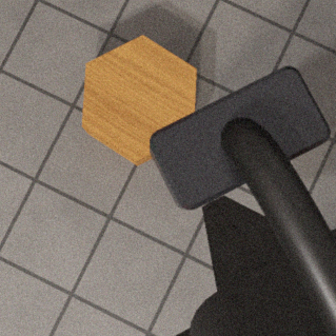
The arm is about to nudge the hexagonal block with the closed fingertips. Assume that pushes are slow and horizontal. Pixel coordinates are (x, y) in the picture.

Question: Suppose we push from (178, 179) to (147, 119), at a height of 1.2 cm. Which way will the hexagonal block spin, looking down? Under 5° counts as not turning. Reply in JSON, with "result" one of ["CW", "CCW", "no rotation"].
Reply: {"result": "no rotation"}

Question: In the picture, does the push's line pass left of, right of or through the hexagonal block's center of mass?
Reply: Through it

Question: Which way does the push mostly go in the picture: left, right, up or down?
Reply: up
